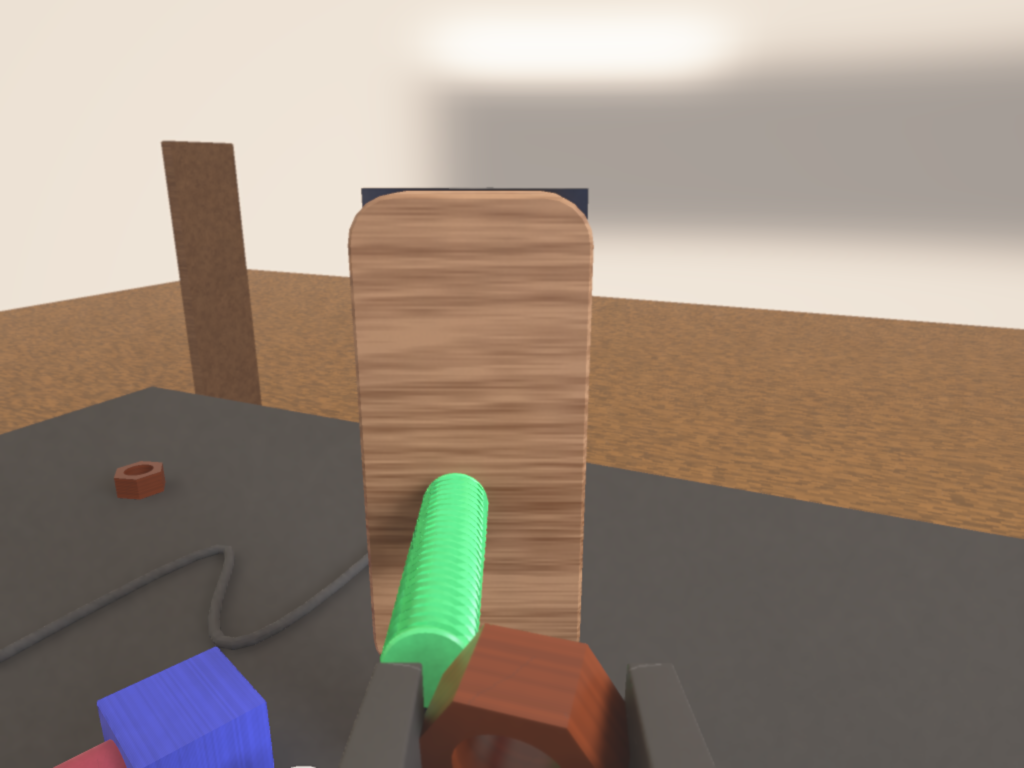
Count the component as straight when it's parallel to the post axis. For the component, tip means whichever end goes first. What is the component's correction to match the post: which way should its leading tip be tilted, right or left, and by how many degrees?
Left, 15 degrees

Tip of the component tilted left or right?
Right

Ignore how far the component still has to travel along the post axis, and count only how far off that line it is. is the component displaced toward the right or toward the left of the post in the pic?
toward the right

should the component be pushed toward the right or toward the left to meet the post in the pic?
toward the left

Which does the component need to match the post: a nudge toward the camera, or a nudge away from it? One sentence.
It needs a nudge away from the camera.

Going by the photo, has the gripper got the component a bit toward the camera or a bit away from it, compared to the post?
A bit toward the camera, 4 mm.

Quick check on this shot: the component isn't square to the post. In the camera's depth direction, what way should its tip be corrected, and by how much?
Away from the camera, 12°
